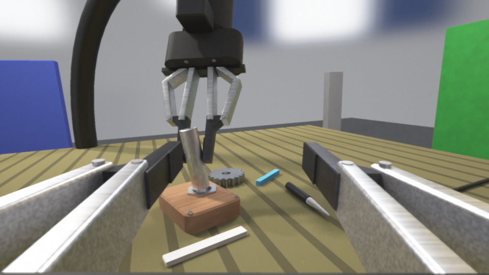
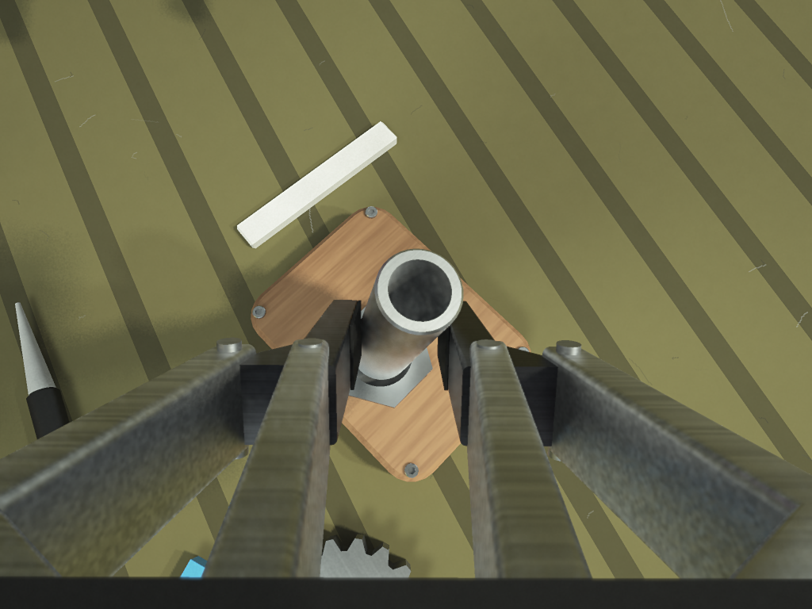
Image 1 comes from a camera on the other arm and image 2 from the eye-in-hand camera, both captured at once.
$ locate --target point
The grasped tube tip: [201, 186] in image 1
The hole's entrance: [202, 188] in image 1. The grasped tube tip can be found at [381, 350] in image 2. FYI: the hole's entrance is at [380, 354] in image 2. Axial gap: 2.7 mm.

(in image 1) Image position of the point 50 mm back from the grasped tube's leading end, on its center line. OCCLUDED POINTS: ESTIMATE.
[191, 144]

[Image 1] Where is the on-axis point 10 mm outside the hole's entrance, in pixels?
[201, 180]

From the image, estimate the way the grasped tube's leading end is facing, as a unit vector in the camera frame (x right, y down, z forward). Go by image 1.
[0.18, 0.97, 0.18]

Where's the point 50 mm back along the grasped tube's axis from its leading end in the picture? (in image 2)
[406, 310]

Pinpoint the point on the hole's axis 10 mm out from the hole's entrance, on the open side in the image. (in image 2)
[379, 348]

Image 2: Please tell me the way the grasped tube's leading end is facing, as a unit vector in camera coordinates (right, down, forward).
[-0.17, 0.27, 0.95]

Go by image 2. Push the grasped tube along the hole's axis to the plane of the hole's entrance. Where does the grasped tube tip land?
[381, 352]

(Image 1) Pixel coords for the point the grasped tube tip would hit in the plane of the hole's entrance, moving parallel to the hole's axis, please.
[201, 189]

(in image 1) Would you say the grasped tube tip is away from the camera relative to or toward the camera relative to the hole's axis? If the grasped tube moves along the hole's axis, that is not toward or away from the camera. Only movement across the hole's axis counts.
toward

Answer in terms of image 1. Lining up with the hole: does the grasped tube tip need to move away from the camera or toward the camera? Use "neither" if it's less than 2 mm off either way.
neither

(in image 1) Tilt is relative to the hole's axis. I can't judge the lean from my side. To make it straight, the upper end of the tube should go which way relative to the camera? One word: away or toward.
toward

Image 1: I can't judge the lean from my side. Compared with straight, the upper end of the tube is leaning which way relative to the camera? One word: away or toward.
away

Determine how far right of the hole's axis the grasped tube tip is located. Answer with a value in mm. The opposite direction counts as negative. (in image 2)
0
